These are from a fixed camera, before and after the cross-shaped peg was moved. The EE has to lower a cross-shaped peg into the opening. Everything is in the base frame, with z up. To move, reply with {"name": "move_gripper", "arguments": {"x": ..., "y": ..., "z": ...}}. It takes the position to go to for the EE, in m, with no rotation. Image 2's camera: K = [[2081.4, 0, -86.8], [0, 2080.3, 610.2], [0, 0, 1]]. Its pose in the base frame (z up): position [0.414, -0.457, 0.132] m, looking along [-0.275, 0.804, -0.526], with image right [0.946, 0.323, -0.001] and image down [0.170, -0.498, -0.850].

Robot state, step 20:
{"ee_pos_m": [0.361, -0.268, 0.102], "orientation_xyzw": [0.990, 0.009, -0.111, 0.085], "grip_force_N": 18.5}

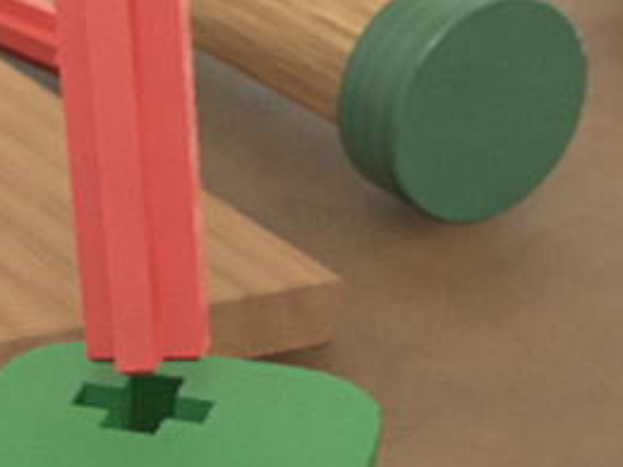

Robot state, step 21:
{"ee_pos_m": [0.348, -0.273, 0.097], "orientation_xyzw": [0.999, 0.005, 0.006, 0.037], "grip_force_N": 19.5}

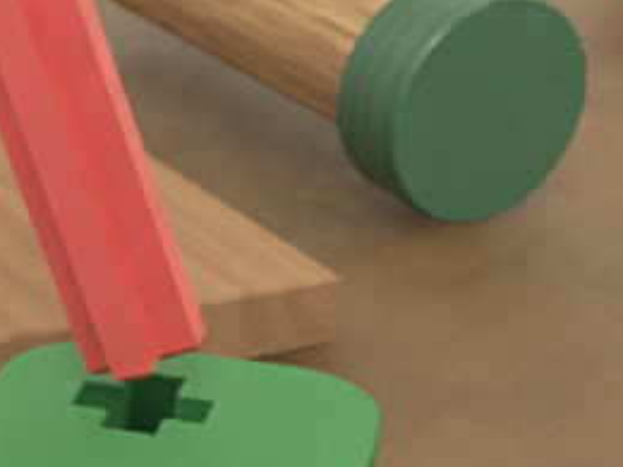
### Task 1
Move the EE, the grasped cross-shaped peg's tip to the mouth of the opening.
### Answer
{"name": "move_gripper", "arguments": {"x": 0.348, "y": -0.275, "z": 0.093}}

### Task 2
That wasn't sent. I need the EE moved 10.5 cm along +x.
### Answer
{"name": "move_gripper", "arguments": {"x": 0.453, "y": -0.273, "z": 0.097}}

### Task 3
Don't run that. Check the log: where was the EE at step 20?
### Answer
[0.361, -0.268, 0.102]

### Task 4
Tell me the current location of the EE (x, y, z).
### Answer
[0.348, -0.273, 0.097]
